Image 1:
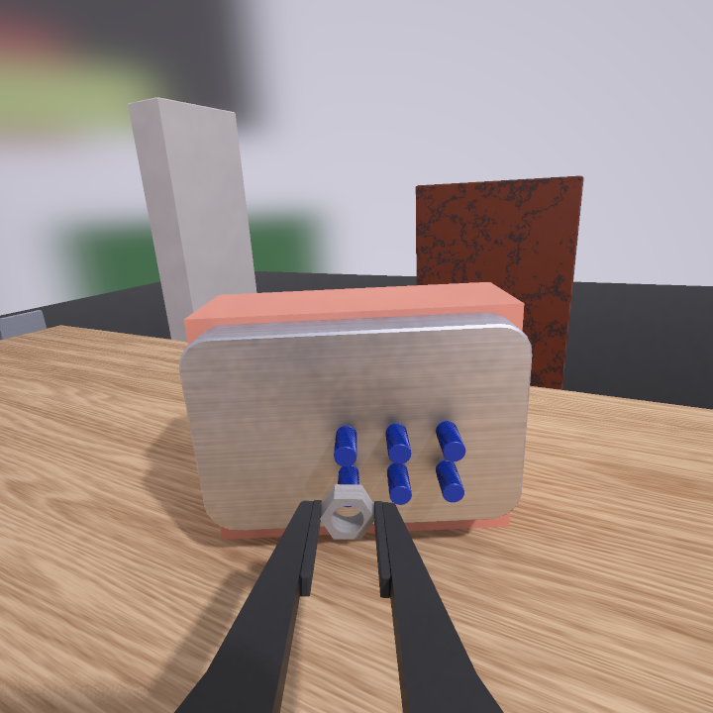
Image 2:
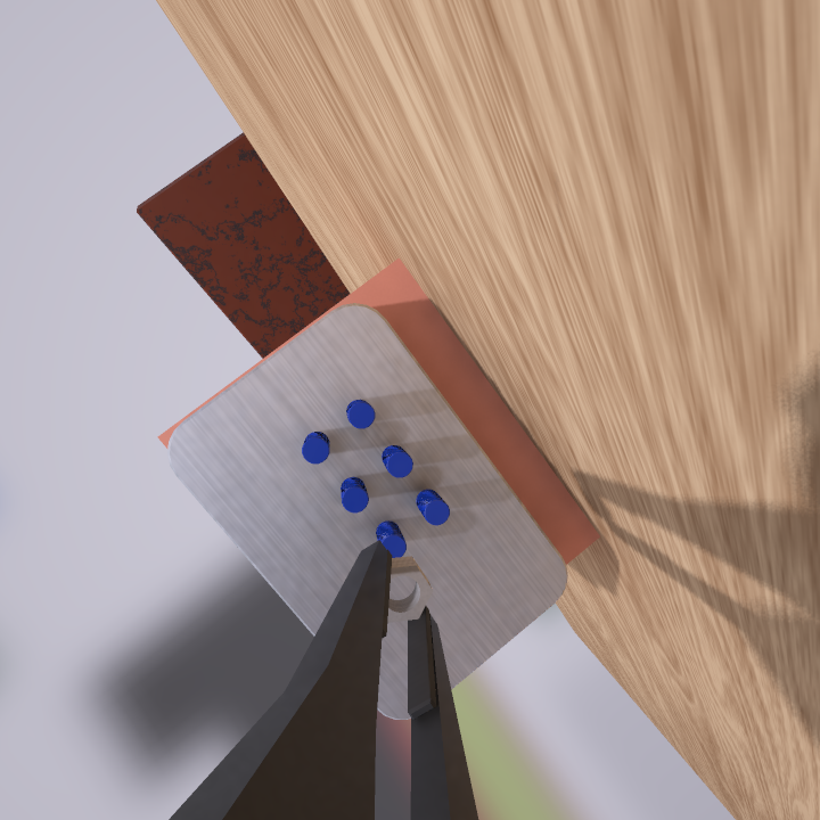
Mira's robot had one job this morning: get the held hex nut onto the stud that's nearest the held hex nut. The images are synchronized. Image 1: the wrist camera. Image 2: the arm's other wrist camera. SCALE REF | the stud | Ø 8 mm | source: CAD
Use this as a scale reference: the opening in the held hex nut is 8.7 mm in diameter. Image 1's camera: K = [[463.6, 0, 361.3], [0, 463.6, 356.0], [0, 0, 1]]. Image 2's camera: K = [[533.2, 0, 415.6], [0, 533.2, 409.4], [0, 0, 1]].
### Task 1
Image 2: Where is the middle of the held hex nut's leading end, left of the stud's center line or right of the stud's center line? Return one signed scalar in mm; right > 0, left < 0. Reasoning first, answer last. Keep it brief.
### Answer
Leading end at (398, 582), stud at (393, 547)
Gap along the axis ≈ 27.1 mm
Pushed straight on, it lands at (386, 547)
Its miss has a component of 6.2 px left
Scale that way ≈ 3.43 px/mm
Offset = 6.2 / 3.43 = 1.8 mm
Answer: -1.8

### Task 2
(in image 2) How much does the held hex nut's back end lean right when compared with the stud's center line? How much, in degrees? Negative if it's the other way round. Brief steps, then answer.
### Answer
Leading end at (398, 582)
10 mm back along its center line: (403, 599)
If it were straight, that would be at (403, 599)
The difference has a component of 0.0 px left
At about 4.48 px/mm, that's 0.0 / 4.48 = 0.0 mm
Its back end leans asin(0.0 / 10) = 0° that way
Answer: 0
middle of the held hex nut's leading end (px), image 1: (348, 503)
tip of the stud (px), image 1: (345, 457)
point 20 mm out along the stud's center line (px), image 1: (343, 492)
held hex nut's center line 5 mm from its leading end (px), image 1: (347, 515)
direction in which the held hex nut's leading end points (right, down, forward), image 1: [-0.01, -0.32, 0.95]
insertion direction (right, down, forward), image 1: [-0.01, -0.32, 0.95]
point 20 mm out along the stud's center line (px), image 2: (402, 572)
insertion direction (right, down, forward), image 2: [-0.16, -0.07, 0.99]
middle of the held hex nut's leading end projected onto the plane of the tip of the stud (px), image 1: (349, 453)

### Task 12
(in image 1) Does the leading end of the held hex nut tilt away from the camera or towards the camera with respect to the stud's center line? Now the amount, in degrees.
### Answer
0°
